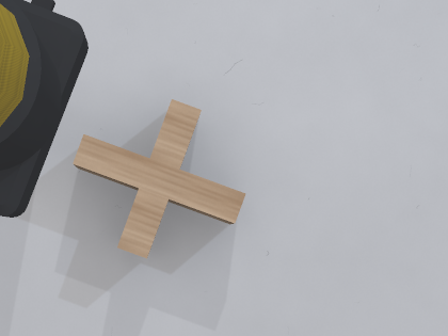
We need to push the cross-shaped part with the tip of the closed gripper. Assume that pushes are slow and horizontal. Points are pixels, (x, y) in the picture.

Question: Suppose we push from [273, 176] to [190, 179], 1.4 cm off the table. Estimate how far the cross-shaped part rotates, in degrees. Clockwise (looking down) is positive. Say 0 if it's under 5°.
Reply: 12
